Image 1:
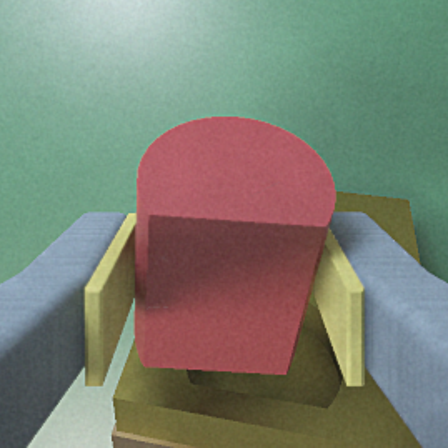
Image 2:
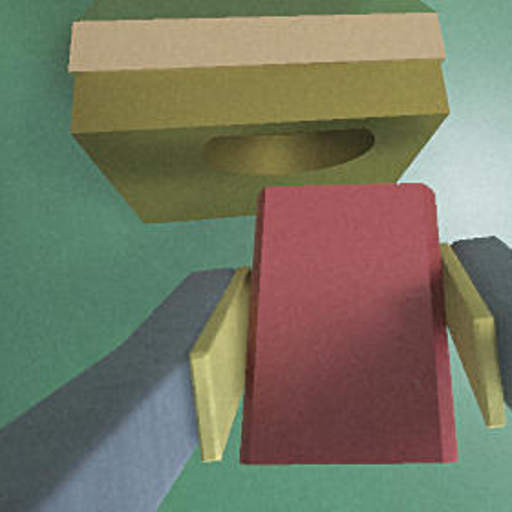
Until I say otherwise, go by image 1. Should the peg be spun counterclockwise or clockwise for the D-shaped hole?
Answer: Clockwise

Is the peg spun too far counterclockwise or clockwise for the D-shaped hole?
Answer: Counterclockwise

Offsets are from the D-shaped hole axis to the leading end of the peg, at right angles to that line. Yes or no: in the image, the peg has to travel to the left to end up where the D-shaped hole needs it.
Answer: No

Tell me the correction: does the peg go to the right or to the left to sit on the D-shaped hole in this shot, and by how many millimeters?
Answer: To the right, 10 millimeters

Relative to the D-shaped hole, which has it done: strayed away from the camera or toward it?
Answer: toward

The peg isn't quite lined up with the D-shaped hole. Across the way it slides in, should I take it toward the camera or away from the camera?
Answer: away

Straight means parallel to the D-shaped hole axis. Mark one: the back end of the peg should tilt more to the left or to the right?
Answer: left

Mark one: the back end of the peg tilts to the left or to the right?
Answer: right

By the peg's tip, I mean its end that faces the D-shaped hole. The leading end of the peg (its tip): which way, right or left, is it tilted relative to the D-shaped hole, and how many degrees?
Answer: Left, 6°

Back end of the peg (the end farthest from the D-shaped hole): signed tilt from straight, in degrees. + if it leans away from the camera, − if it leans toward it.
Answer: -5°
